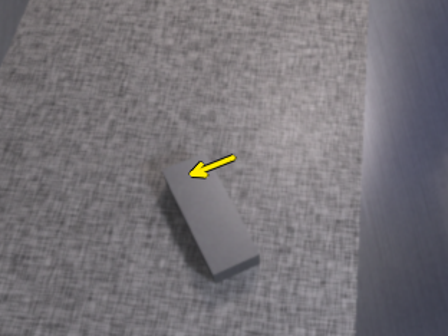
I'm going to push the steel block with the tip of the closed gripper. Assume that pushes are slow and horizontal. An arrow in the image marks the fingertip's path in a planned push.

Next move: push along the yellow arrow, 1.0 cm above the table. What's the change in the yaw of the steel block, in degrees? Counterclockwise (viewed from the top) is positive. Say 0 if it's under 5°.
27

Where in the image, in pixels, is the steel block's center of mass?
(210, 216)

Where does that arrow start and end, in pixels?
From (233, 157) to (192, 173)
